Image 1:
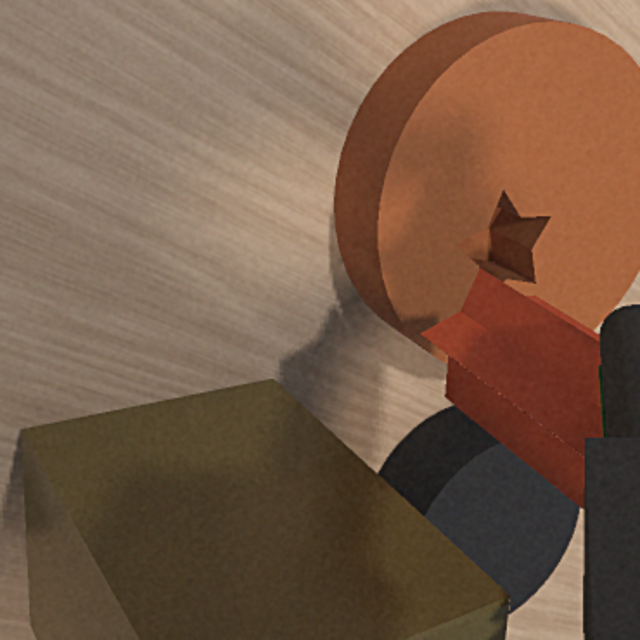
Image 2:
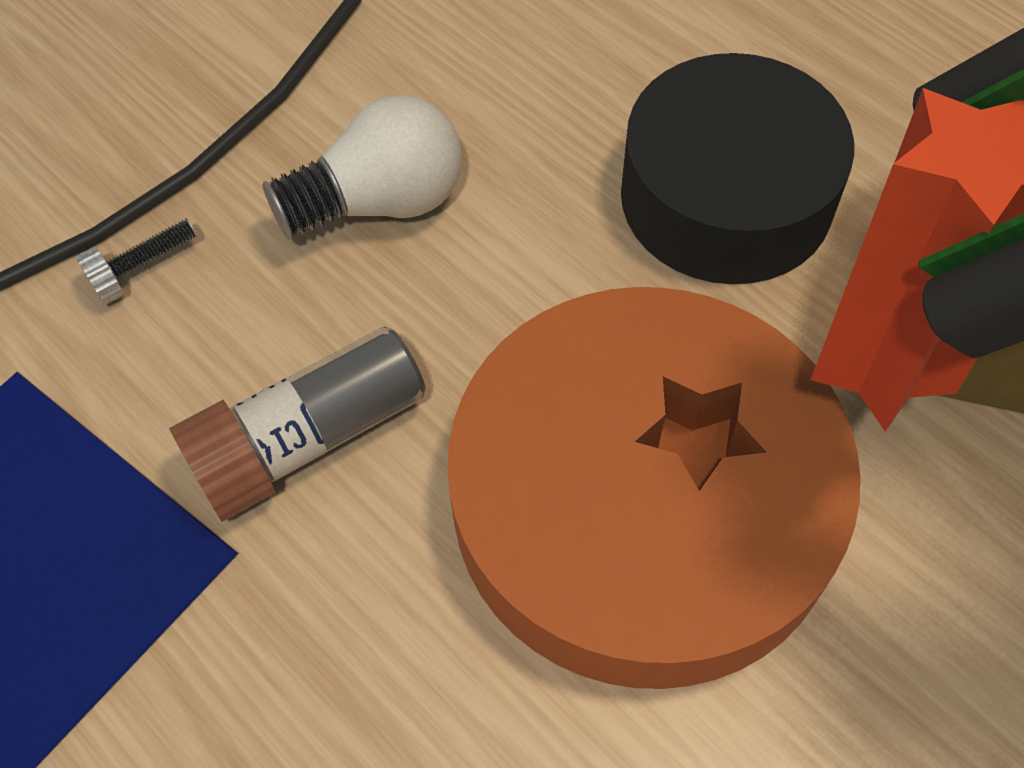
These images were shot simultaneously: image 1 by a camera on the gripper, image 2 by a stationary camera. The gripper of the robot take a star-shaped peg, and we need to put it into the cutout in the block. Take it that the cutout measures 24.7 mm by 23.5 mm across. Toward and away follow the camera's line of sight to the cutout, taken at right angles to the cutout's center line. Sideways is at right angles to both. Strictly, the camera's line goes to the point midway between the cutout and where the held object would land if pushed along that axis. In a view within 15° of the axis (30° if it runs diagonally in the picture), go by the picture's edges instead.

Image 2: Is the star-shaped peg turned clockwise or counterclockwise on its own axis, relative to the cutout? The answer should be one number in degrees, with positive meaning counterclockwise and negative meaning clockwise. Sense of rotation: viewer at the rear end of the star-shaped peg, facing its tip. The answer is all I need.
-1
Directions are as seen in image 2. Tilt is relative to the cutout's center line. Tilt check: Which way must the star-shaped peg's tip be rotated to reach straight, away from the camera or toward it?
The tip must be rotated 3° away from the camera.
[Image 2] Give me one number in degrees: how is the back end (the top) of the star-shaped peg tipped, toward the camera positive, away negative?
-3°
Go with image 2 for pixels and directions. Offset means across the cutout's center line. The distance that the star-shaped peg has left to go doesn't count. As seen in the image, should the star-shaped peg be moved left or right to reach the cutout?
Left
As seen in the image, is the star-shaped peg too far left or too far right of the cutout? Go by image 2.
Too far right
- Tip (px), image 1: [479, 333]
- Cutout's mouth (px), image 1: [505, 247]
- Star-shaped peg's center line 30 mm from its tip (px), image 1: [593, 412]
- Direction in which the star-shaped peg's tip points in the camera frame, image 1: [-0.63, -0.32, 0.71]
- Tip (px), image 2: [882, 366]
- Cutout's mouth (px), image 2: [701, 427]
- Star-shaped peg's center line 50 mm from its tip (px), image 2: [978, 164]
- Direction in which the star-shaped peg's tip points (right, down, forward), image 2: [0.01, 0.52, 0.86]
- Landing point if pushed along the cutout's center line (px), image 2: [843, 441]
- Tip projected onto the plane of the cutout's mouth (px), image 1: [394, 280]
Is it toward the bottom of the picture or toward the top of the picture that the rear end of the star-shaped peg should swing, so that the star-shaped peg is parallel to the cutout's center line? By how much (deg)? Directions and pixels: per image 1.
Up, 2°
